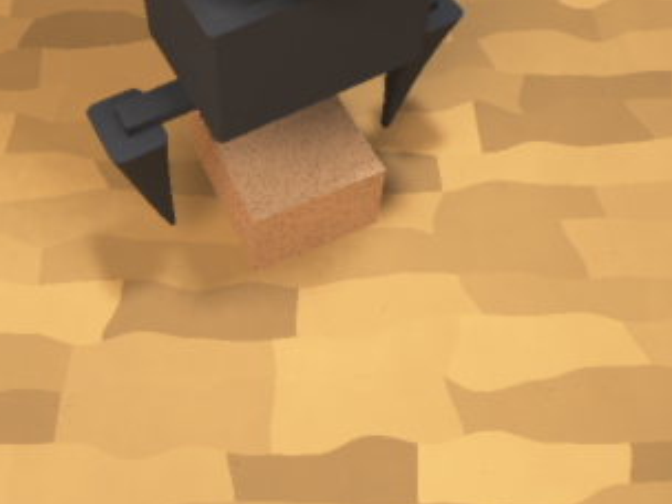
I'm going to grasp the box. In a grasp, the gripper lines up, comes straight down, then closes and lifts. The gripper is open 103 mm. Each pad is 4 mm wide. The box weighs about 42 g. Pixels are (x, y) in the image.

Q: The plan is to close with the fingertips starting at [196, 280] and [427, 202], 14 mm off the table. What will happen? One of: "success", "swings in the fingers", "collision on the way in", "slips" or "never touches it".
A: slips
